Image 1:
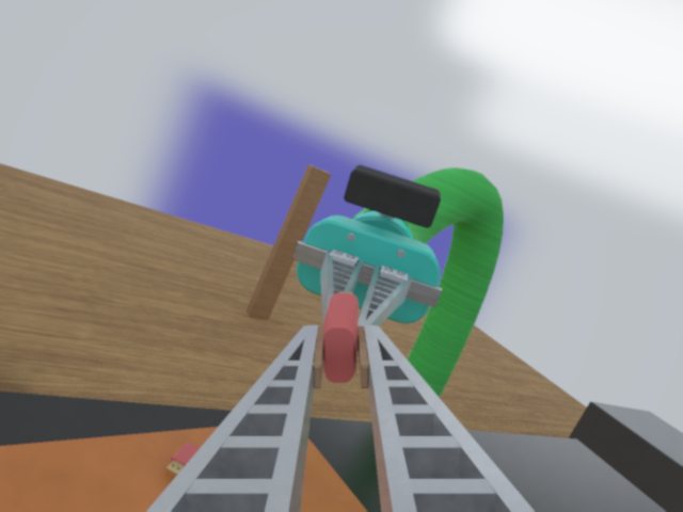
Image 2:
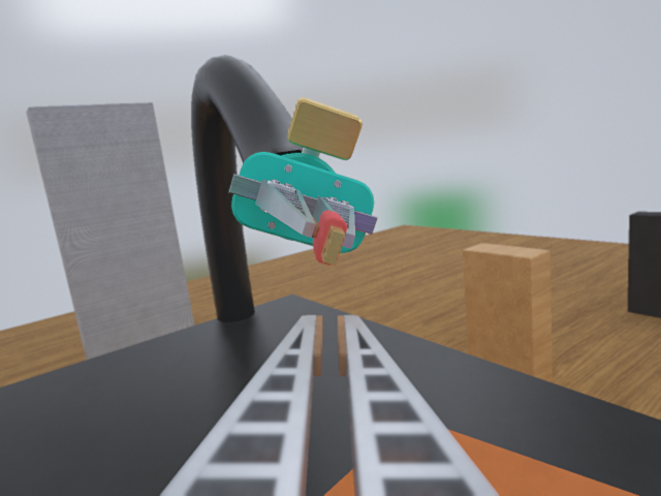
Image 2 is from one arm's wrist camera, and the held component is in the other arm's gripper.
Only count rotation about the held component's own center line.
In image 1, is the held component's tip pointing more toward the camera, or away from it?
Away
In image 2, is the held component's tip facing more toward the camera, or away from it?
Toward
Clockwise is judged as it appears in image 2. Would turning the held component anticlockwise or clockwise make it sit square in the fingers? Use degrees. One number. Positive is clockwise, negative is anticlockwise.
0
